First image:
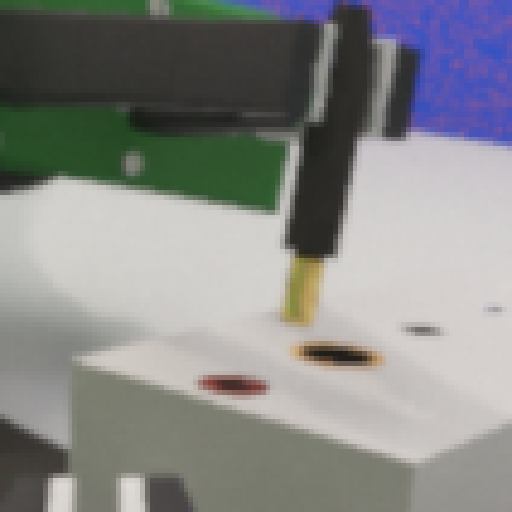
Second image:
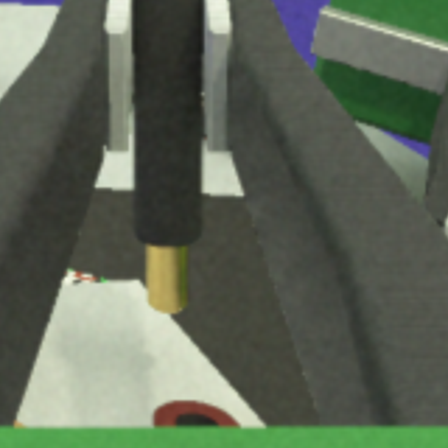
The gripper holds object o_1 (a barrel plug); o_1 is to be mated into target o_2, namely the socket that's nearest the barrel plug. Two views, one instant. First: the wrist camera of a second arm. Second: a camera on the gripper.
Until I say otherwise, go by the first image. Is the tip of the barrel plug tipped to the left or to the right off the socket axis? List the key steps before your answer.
Tip at [296, 324]
30 mm back along its center line: [331, 132]
If it were straight, that would be at [311, 130]
The difference has a component of 20.6 px to the right
At about 6.59 px/mm, that's 20.6 / 6.59 = 3.1 mm
Its rear end leans asin(3.1 / 30) = 6° that way, so its tip points to the left
Answer: left
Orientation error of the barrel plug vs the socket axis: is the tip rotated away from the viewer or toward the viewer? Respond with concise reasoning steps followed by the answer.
If it were straight, the barrel plug would be seen about 76° from end-on
It's seen about 86° from end-on
Its rear end leans 86 - 76 = 10° away from the viewer, so its tip points toward the viewer
Answer: toward
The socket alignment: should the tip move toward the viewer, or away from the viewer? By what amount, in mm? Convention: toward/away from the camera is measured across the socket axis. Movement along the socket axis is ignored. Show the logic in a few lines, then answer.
The first image: tip at [296, 324], socket at [233, 385]
The second image: tip at [168, 306], socket at [197, 425]
Let g be the gap along the axis, d the offset away from the first image's camera, and s the offset to the right in the first image
s ≈ 9.1 mm
In the first image it looks 10.1 mm out along the axis: 0.96 g + 0.28 d - 0.01 s = 10.1
In the second image it looks 13.9 mm out along the axis: 0.86 g - 0.47 d + 0.19 s = 13.9
Solving: g = 11.8 mm, d = -4.2 mm
Answer: away, 4.2 mm
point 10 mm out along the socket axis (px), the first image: [237, 324]
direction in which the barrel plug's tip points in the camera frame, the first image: [-0.17, 0.96, 0.23]
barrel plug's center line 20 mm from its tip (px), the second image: [168, 168]
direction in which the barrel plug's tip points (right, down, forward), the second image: [0.00, 0.95, 0.31]
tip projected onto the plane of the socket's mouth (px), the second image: [153, 385]
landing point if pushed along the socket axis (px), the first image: [289, 398]
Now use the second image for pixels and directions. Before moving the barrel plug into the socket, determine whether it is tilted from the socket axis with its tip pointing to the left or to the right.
right
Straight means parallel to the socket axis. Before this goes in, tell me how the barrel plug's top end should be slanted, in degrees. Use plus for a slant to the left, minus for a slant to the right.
-9°
